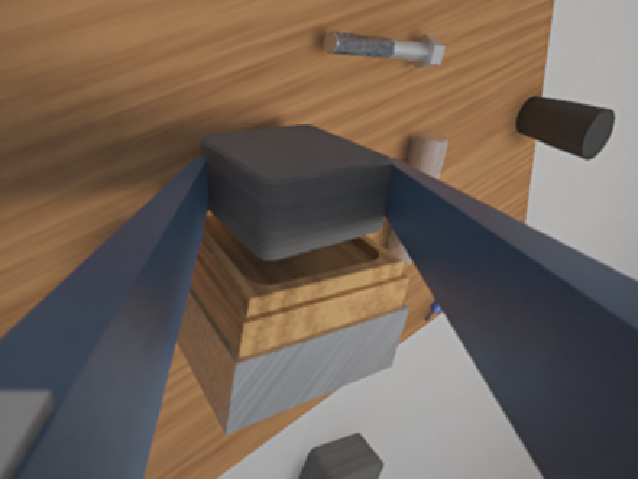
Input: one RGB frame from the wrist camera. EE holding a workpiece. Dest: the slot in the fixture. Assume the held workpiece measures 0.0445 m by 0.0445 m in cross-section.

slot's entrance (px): (282, 231)
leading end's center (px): (287, 215)
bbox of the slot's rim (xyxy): [185, 193, 388, 289]
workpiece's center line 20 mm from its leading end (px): (291, 155)
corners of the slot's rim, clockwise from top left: (185, 207), (300, 193), (388, 257), (255, 289)
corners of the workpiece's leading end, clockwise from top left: (199, 201), (303, 182), (384, 230), (264, 263)
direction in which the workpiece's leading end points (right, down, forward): [-0.04, 0.94, 0.33]
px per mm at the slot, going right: 3.0
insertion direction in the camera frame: [-0.13, 0.93, 0.34]
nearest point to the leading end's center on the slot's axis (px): (285, 212)
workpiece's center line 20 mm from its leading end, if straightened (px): (297, 156)
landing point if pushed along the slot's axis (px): (284, 234)

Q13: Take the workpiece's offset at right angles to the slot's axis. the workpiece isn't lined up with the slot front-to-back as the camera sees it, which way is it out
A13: forward, toward the camera

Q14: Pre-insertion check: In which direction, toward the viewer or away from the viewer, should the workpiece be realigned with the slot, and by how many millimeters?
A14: Away from the viewer, 1.8 mm

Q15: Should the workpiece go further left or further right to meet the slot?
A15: left

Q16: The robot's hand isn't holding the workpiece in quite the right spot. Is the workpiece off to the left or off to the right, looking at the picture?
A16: It's off to the right.

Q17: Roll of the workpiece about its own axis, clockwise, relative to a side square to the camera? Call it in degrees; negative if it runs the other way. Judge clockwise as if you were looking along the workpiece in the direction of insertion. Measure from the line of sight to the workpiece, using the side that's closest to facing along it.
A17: -35

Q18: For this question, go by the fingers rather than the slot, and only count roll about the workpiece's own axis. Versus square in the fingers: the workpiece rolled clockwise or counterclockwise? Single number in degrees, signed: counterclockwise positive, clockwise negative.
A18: +30

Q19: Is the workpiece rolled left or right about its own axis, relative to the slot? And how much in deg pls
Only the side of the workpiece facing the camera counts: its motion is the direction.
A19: 0°
